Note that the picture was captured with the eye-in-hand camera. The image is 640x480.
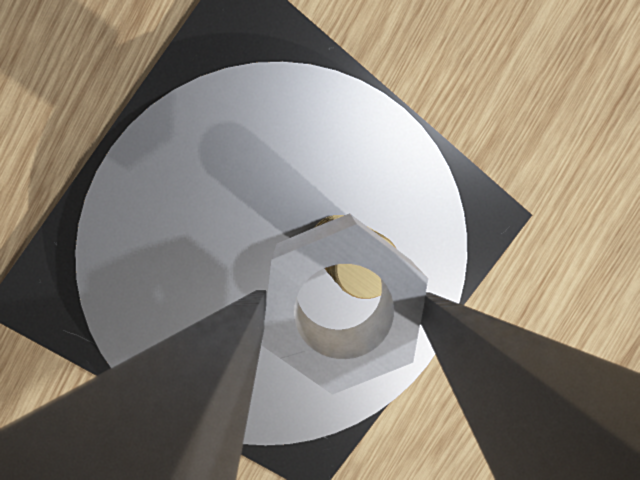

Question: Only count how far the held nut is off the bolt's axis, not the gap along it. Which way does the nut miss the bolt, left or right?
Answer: left
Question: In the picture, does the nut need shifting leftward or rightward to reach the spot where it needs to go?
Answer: It needs shifting rightward.
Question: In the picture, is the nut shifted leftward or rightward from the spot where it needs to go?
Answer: It's shifted leftward.
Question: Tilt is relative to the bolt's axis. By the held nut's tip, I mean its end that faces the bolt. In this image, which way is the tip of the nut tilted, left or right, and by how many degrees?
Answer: Right, 10 degrees
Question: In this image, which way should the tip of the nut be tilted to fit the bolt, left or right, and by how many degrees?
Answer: Left, 10 degrees
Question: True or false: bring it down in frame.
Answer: False
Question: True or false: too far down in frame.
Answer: True
